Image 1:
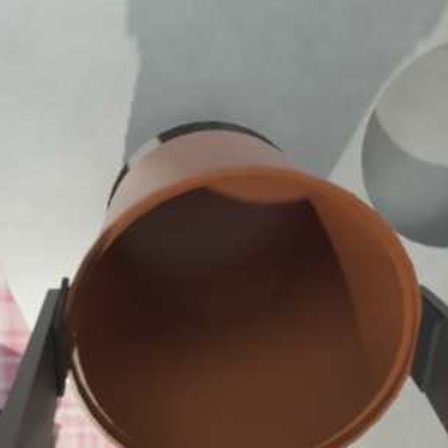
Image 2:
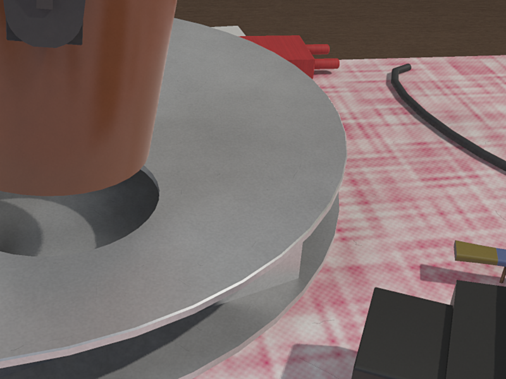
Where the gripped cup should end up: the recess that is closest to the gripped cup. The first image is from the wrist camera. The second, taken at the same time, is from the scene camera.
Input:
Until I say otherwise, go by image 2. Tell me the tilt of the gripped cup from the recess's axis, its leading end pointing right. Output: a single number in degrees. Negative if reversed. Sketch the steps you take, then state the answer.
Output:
Leading end at (48, 143)
20 mm back along its center line: (48, 74)
If it were straight, that would be at (40, 74)
The difference has a component of 8.2 px right
At about 4.05 px/mm, that's 8.2 / 4.05 = 2.0 mm
Its rear end leans asin(2.0 / 20) = 6° that way, so its leading end points left
=> -6
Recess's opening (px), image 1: (206, 225)
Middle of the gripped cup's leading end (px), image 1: (211, 237)
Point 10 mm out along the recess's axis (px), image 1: (209, 234)
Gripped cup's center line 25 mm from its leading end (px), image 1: (222, 276)
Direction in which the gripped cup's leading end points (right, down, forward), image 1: [-0.02, -0.45, 0.89]
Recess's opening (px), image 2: (59, 194)
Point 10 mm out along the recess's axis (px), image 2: (56, 164)
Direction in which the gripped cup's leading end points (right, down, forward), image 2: [-0.15, 0.85, 0.50]
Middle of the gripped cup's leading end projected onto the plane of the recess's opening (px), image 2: (54, 195)
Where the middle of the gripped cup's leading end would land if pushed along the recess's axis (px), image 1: (205, 220)
